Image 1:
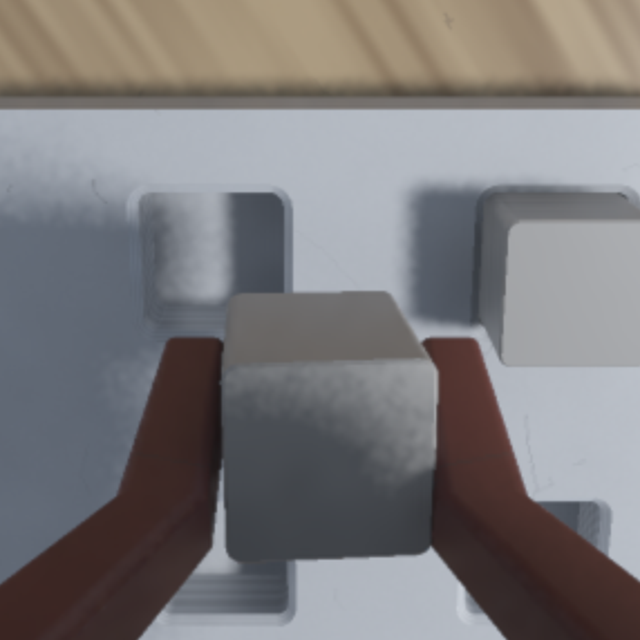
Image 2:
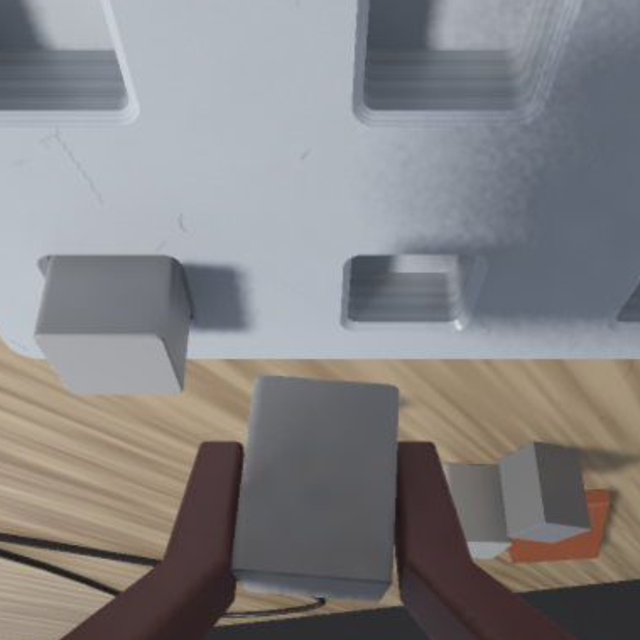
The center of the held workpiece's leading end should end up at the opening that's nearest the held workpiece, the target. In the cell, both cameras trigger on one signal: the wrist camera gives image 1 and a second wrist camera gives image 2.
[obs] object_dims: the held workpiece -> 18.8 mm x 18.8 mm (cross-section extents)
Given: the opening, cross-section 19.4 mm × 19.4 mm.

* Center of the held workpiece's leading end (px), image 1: (311, 371)
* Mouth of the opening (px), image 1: (211, 265)
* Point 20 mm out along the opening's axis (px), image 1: (191, 315)
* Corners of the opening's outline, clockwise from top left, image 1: (134, 194), (283, 194), (284, 333), (142, 333)
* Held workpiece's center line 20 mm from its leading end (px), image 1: (326, 442)
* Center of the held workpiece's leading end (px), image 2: (326, 405)
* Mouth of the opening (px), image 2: (409, 296)
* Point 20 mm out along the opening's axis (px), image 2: (417, 409)
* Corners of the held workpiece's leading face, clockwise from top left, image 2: (253, 373), (400, 383), (387, 432), (263, 423)
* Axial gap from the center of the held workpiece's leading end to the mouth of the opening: 22 mm
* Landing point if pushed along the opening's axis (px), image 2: (325, 274)
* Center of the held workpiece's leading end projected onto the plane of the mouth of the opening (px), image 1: (313, 307)
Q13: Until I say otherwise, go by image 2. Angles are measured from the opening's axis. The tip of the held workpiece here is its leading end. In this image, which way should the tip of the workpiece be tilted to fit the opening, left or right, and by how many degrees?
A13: Left, 4.8 degrees
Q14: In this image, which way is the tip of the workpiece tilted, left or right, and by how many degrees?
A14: Right, 4.8 degrees
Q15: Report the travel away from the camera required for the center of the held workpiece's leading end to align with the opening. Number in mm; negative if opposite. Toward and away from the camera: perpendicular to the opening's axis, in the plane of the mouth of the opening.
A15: 7
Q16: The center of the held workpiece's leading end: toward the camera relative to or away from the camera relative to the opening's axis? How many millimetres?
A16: Toward, 7 mm
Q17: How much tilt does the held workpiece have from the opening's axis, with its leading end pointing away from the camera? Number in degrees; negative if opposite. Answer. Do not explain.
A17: -3.5
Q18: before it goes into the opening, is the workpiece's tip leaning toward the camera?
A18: yes
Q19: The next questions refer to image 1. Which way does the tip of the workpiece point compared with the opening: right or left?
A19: Left
